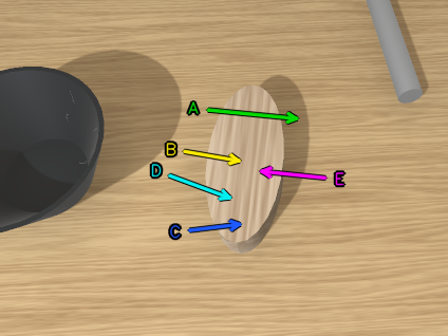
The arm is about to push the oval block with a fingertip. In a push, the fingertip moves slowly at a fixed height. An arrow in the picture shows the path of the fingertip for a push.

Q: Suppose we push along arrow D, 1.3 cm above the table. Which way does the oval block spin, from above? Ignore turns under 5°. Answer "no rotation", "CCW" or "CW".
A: CCW

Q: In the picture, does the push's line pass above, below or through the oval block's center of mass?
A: Below it

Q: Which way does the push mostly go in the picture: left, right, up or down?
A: right

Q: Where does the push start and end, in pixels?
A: From (169, 175) to (229, 197)
